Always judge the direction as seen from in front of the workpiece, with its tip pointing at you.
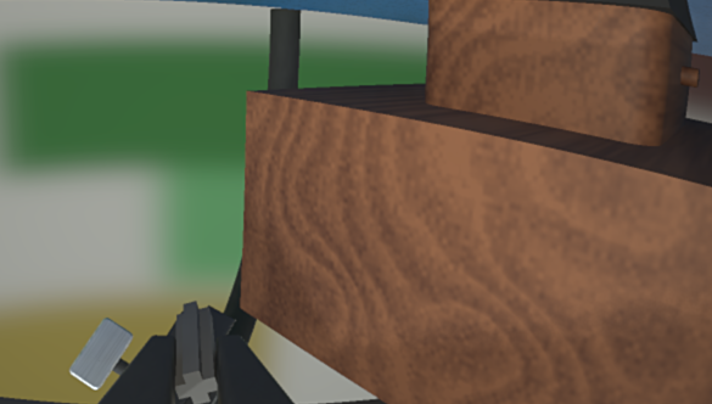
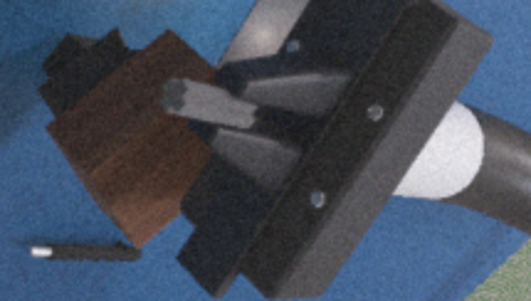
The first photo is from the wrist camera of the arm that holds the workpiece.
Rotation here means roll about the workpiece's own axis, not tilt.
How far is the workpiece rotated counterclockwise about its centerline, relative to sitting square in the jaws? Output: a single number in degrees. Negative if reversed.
-16
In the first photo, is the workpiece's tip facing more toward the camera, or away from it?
away
